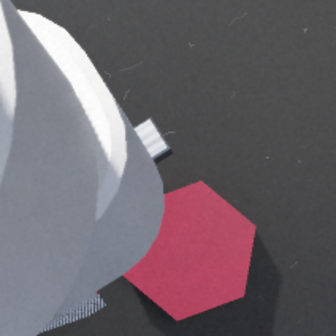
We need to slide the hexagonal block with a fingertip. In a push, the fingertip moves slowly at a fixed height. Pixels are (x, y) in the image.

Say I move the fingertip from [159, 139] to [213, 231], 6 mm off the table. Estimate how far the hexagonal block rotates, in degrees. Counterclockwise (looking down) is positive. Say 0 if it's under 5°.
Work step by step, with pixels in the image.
In the image, it goes mostly down.
The center of mass is at [189, 249].
The push's line passes right of the center of mass.
Pushing down, right of the center of mass, turns it clockwise.
Answer: -26
